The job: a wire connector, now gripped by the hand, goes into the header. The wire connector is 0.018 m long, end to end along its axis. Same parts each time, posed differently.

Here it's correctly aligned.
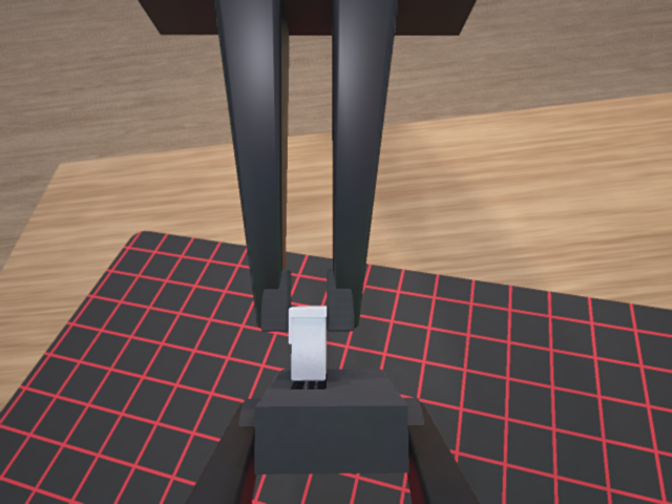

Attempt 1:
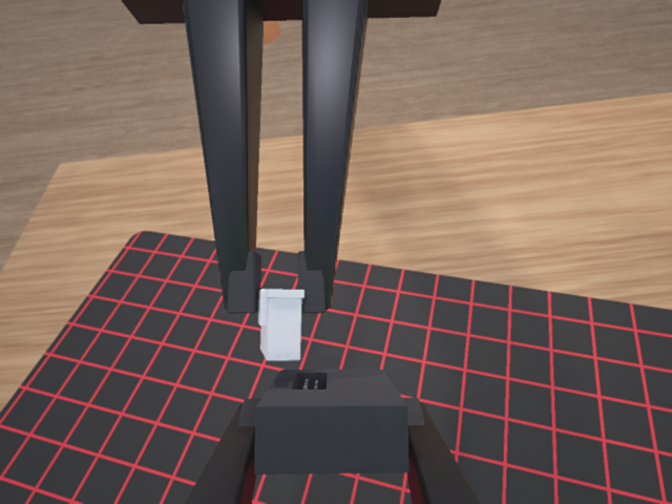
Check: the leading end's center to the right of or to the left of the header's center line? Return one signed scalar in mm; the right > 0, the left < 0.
-8.8
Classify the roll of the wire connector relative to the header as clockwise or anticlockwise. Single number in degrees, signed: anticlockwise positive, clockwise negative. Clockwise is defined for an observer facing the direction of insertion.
+13
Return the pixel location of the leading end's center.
[278, 354]

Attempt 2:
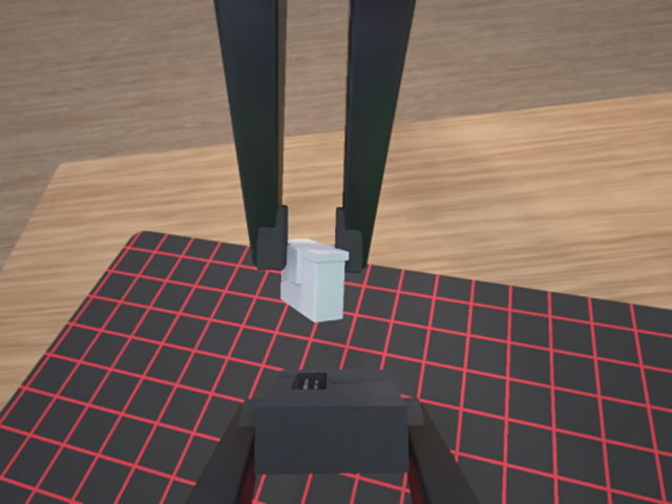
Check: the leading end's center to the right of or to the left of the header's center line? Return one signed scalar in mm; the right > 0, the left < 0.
-0.2
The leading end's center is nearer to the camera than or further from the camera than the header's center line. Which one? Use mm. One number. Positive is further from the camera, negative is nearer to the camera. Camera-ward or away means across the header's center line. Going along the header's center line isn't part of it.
+0.1
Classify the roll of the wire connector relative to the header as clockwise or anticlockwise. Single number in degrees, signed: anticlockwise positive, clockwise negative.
+28
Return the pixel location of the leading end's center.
[309, 308]

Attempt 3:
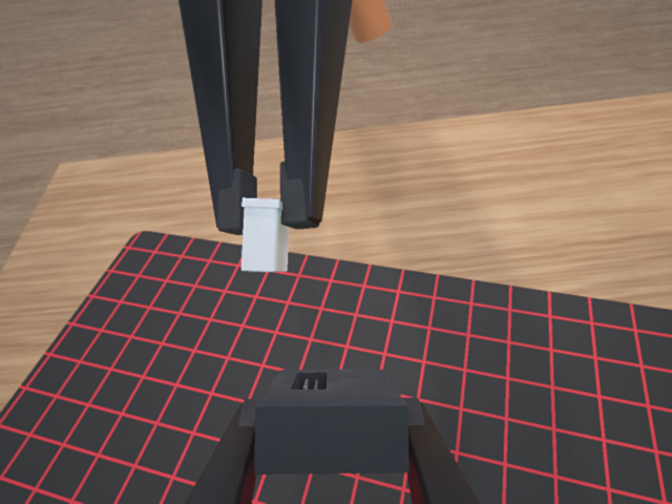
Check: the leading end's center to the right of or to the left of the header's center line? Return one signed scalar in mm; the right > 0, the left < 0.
-12.2
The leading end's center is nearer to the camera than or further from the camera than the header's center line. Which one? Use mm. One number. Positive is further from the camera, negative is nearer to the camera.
-3.0
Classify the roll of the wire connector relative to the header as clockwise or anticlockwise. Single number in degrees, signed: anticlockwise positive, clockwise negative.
-2
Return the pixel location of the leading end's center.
[266, 271]

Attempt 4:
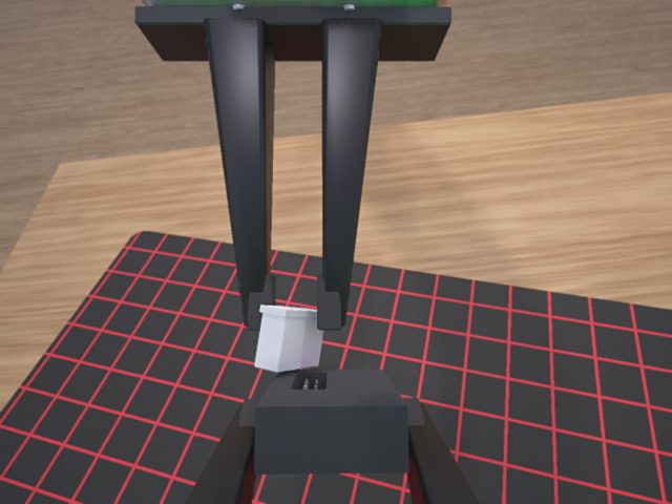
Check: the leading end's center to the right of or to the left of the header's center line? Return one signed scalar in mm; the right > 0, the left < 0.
-6.4
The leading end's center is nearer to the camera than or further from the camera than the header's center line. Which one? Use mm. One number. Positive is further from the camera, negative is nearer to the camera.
+15.5
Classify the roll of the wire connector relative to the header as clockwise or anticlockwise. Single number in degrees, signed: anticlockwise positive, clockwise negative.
-28
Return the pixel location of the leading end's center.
[288, 366]

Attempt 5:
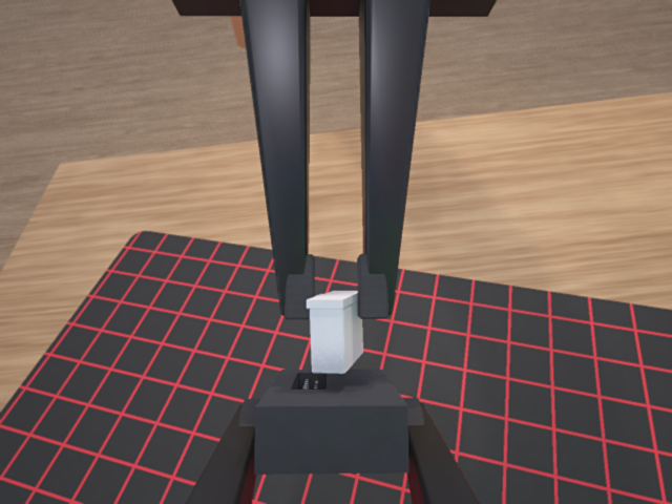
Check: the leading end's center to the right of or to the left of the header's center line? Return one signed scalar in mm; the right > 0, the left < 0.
+7.9
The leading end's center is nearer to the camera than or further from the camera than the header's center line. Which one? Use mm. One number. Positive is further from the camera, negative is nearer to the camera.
-5.2
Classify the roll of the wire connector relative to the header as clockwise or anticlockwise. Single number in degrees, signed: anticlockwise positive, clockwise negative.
-15
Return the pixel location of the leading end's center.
[339, 362]
